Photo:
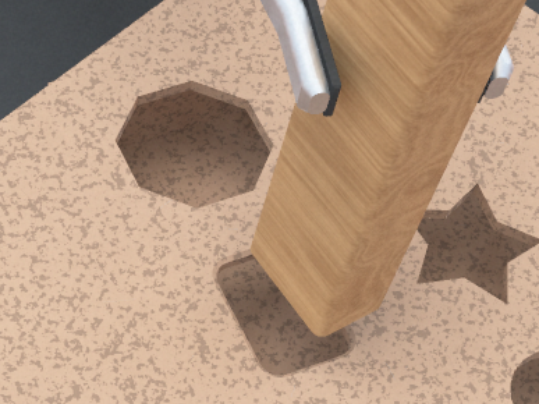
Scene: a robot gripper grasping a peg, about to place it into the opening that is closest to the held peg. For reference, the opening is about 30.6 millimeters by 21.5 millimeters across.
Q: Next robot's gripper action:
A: Twist the peg 9.1° clockwise, as seen from its upper end. Move the peg 4 mm left and 2 mm toward the camera. Then guide it straight in.

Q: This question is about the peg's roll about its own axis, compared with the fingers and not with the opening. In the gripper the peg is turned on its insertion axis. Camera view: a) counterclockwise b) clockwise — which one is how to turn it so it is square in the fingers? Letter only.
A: b

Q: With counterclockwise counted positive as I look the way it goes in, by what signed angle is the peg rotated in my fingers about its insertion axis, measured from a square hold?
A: 23.0°

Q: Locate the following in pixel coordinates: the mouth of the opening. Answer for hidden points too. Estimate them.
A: (283, 306)

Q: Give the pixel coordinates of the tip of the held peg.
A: (315, 275)

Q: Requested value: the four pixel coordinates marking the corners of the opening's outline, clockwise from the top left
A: (210, 265), (296, 237), (358, 347), (269, 378)

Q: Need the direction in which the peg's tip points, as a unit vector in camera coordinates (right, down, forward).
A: [-0.08, 0.49, 0.87]

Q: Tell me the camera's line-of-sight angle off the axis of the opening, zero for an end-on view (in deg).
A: 32.7°

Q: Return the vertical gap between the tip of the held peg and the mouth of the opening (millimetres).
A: 12 mm

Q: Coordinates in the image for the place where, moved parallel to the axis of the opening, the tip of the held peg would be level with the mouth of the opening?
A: (305, 305)

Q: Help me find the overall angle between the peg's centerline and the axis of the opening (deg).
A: 2.0°

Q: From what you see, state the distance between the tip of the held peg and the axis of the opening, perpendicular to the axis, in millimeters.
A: 5 mm
